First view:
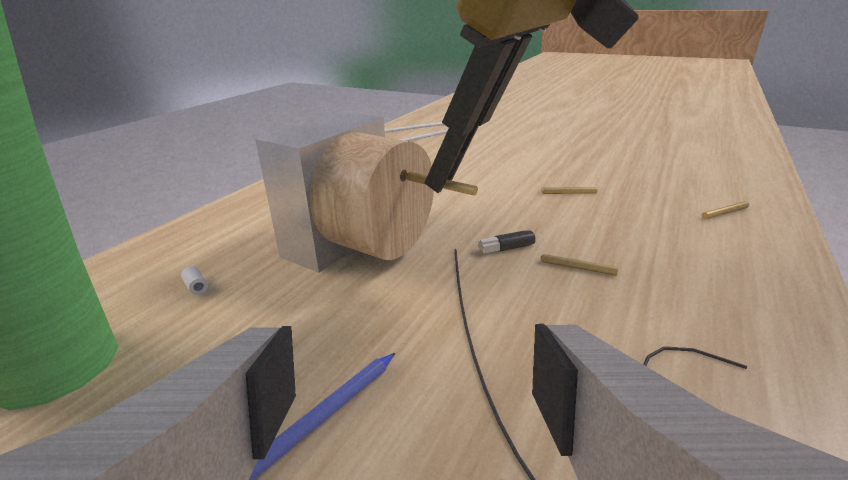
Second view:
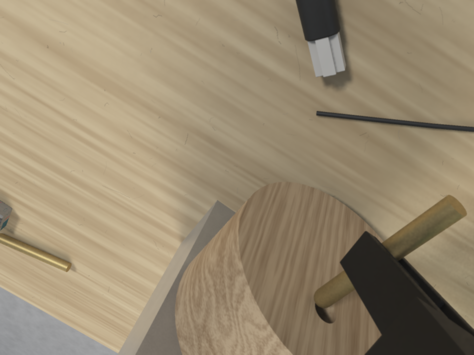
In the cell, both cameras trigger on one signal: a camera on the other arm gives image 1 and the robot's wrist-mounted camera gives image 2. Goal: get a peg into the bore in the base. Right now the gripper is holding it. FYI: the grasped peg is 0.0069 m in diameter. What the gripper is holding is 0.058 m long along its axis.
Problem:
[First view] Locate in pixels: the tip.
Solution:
(406, 175)

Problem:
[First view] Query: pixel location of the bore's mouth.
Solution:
(403, 175)

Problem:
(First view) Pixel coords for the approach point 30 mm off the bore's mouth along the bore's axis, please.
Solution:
(437, 183)

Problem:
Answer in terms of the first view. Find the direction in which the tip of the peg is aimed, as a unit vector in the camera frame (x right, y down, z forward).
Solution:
[-0.83, -0.25, 0.49]

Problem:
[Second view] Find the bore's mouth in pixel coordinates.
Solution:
(325, 310)

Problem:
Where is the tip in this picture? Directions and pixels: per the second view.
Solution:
(317, 302)

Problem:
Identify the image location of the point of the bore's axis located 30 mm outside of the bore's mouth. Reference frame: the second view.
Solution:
(388, 268)

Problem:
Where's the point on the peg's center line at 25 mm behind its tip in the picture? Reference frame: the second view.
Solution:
(368, 266)

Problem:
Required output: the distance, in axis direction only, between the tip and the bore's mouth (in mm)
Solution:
0.2

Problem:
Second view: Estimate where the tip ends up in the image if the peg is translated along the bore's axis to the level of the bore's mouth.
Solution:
(317, 302)

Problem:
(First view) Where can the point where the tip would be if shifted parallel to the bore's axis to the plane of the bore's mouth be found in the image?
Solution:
(406, 175)
